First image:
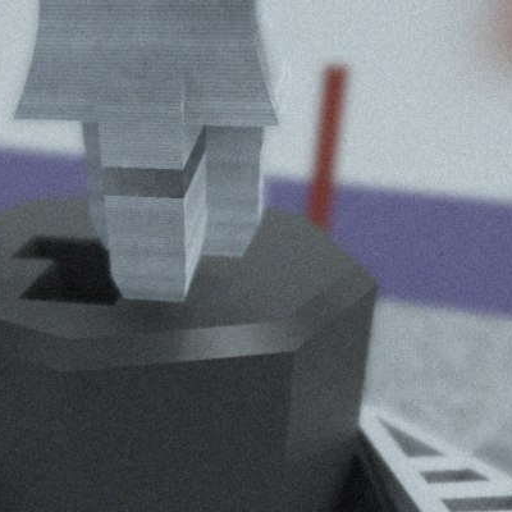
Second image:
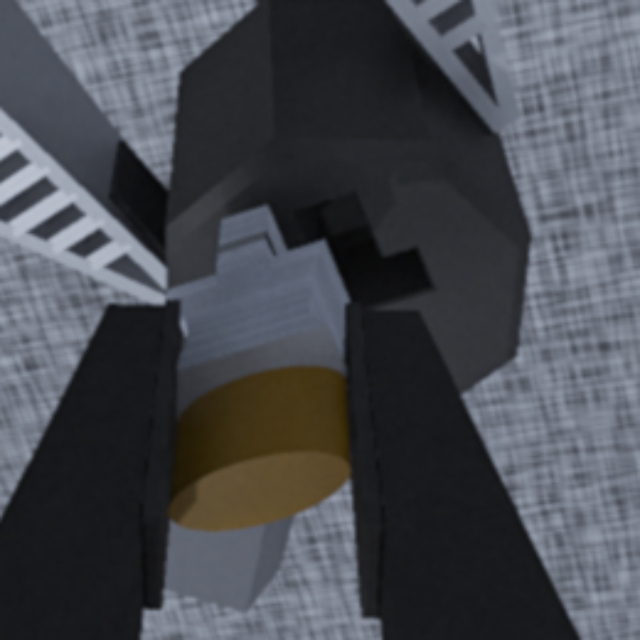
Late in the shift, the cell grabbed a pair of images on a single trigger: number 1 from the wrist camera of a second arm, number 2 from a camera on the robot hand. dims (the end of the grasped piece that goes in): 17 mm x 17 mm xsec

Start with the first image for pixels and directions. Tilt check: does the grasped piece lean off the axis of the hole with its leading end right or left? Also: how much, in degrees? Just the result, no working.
right, 2°

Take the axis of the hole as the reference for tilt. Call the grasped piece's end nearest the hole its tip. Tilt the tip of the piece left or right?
Left

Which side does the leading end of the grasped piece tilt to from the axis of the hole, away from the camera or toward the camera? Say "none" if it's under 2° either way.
away

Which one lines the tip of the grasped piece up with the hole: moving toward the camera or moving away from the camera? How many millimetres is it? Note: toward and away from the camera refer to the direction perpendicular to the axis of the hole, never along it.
away, 9 mm

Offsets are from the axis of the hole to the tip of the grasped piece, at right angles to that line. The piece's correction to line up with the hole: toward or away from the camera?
Away
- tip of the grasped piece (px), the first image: (167, 265)
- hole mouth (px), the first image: (93, 268)
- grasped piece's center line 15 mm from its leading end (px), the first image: (161, 107)
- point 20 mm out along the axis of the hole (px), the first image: (82, 67)
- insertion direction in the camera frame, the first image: [0.00, 0.85, 0.53]
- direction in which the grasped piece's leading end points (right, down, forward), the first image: [0.03, 0.77, 0.63]
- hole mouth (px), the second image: (346, 256)
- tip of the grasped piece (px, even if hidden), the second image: (267, 254)
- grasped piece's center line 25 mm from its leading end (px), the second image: (263, 352)
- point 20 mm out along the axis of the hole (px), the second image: (356, 348)
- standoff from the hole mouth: 3 mm
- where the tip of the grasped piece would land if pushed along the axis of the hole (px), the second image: (266, 240)
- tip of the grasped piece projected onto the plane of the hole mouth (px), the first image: (168, 296)
